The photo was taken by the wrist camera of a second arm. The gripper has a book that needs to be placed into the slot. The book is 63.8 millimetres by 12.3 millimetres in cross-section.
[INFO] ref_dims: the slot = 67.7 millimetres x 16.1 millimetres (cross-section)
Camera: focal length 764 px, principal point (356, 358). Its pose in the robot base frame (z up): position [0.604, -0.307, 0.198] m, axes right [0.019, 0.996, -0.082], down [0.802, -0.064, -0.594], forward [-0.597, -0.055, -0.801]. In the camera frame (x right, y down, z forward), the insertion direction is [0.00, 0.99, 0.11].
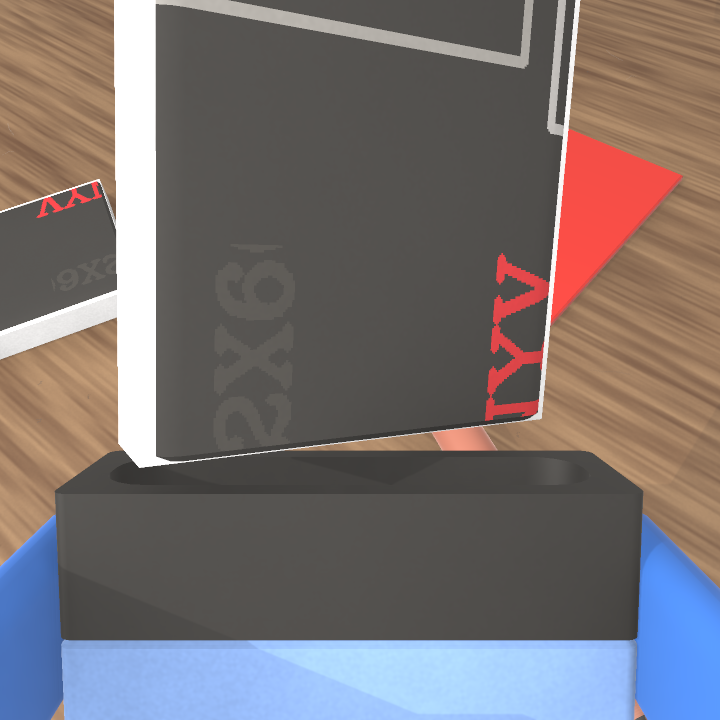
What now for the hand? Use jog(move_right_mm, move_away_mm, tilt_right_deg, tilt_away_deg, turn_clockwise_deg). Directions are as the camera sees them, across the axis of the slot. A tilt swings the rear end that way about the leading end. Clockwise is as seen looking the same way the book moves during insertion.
jog(-0.8, -0.3, -3, 4, 30)
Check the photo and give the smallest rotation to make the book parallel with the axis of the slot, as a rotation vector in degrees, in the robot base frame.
[2, -4, 2]
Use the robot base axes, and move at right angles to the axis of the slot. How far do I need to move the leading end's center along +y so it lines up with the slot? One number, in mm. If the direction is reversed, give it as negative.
-0.8
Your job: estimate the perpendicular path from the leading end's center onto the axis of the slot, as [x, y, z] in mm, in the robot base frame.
[0.2, -0.8, 0.3]
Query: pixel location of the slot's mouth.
(349, 469)
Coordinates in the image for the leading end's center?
(355, 429)
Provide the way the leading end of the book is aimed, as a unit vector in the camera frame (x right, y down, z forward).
[-0.05, 0.98, 0.18]
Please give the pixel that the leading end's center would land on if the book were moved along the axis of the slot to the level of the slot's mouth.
(355, 469)
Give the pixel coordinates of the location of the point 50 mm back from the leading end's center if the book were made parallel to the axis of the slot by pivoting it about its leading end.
(355, 67)
